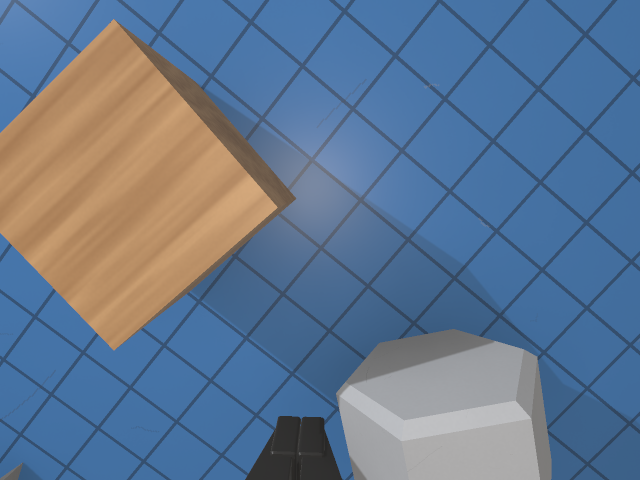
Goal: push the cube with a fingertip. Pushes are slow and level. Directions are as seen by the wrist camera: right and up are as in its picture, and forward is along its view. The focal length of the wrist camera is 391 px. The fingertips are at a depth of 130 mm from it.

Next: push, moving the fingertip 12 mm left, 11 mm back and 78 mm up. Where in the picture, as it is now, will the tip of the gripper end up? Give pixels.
(260, 192)

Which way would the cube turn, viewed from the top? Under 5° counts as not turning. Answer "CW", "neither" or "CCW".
CCW

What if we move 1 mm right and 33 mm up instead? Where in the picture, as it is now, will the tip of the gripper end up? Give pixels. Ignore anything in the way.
(302, 332)
